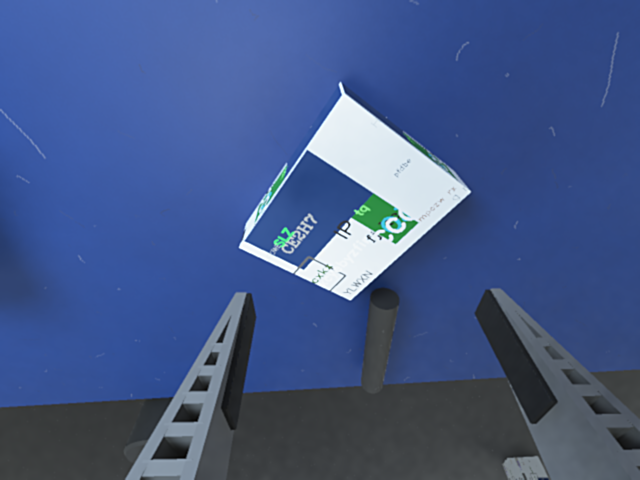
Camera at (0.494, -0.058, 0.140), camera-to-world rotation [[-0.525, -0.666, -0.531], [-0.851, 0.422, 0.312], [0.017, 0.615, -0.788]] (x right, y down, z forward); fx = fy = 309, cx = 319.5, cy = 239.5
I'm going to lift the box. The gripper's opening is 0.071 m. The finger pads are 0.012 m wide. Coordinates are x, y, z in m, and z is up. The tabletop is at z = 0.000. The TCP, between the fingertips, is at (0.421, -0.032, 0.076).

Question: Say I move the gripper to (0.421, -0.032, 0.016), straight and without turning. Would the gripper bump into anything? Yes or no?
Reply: Yes

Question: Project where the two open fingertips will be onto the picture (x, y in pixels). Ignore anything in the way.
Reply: (273, 204) and (425, 202)

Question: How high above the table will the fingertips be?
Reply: 0.016 m

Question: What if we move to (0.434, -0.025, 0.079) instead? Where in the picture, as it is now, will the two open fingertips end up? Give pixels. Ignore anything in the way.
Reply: (205, 298) and (449, 294)

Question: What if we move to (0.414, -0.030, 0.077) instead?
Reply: (263, 320) and (479, 316)

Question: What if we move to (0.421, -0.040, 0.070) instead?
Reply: (278, 280) and (497, 277)

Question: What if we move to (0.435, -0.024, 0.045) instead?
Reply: (226, 227) and (413, 224)
